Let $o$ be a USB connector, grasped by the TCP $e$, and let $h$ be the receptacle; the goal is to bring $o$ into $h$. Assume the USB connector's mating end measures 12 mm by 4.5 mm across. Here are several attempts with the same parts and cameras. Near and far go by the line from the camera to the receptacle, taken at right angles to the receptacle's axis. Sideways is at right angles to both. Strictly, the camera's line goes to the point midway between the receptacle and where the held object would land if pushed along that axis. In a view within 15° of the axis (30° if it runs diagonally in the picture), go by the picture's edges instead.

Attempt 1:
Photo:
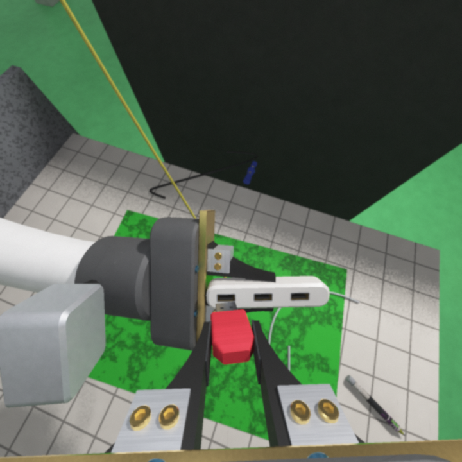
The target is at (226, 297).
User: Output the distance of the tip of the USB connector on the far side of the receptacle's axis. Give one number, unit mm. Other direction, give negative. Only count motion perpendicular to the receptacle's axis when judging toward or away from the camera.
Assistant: -5
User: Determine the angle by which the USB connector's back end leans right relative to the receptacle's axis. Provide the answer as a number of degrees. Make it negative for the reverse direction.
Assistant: 7.8
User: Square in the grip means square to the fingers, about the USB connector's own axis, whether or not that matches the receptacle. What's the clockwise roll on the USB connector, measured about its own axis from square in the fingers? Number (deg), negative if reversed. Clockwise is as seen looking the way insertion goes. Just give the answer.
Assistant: 0.2

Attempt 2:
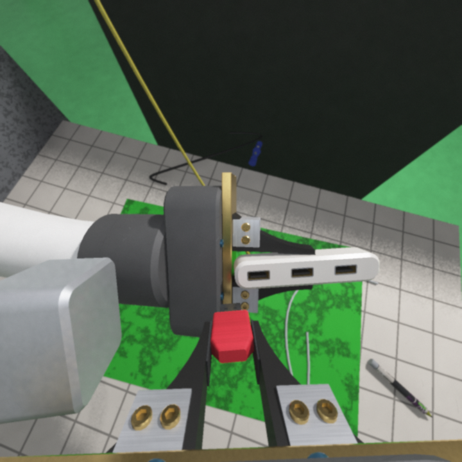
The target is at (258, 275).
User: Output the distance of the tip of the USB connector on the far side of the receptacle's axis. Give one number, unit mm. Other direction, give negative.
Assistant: 16
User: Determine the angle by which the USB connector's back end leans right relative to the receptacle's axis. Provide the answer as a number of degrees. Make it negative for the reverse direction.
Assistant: 0.2
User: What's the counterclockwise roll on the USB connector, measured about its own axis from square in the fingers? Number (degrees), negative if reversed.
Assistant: 3.5

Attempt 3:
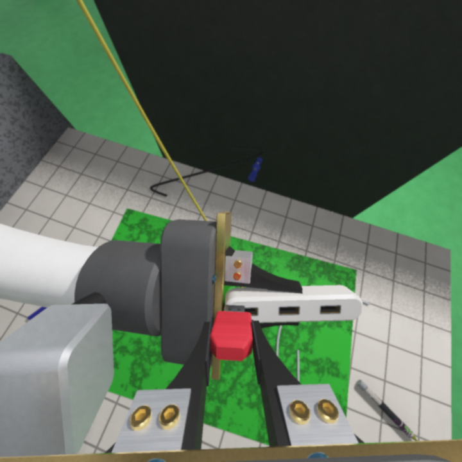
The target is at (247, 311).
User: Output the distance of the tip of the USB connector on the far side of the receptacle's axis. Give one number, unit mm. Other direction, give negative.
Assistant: -5
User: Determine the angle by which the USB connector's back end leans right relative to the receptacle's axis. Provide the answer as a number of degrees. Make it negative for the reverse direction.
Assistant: -5.0
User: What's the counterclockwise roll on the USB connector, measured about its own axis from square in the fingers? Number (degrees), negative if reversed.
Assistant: -1.4

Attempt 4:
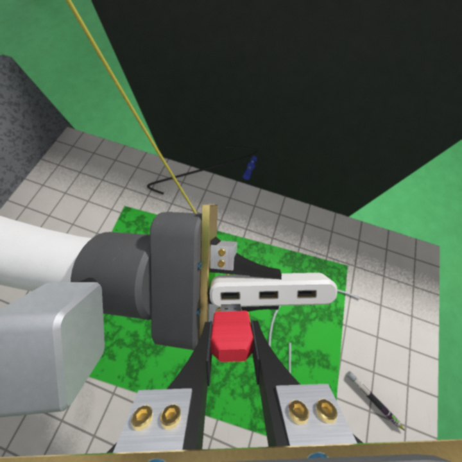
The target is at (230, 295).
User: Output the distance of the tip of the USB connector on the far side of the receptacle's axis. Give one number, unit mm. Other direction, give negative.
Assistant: 0
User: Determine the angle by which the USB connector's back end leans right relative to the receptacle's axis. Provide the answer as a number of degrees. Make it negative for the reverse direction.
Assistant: 0.0
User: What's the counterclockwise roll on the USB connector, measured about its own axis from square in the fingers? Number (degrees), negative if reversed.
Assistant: 0.0

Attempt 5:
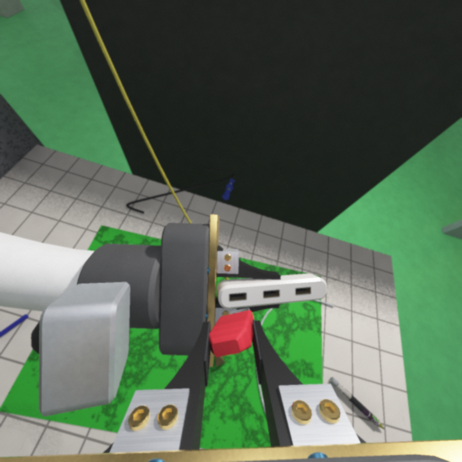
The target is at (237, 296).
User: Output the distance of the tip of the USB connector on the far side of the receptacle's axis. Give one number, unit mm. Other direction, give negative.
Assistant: -2
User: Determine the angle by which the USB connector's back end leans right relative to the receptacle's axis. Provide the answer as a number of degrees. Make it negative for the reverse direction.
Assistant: -17.7
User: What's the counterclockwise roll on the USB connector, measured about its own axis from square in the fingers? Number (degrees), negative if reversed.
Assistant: 15.2

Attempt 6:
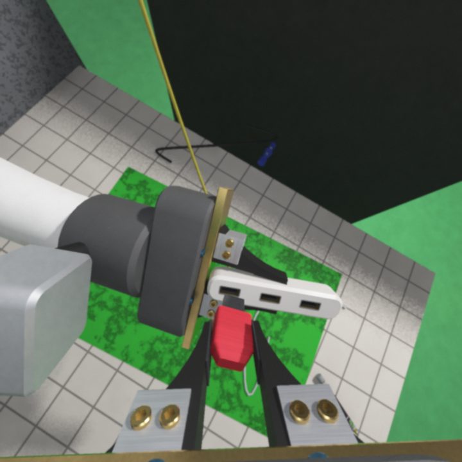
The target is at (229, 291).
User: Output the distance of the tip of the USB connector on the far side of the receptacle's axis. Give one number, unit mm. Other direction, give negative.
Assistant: 1
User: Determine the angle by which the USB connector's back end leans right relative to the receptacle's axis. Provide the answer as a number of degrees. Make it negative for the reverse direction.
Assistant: -2.4
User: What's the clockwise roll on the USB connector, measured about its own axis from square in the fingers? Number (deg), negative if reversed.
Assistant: 18.7

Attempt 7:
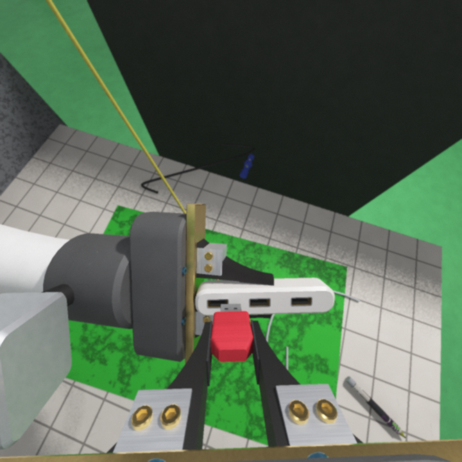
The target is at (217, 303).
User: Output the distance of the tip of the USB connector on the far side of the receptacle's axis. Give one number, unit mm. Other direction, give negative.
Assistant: 0
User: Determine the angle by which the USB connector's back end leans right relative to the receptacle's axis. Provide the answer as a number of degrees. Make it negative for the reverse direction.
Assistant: 0.0
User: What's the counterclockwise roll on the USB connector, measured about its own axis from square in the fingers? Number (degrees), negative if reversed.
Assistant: 0.0

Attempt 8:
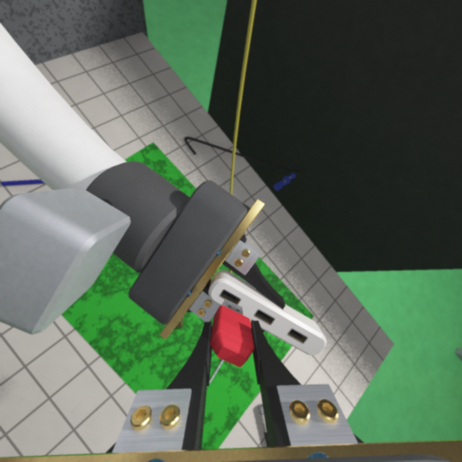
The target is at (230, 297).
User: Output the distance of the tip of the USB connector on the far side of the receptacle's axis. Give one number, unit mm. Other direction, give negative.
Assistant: 1
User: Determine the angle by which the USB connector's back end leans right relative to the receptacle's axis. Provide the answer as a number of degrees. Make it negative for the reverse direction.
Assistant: 0.0
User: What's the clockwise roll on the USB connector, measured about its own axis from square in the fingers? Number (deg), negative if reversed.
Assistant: 28.7
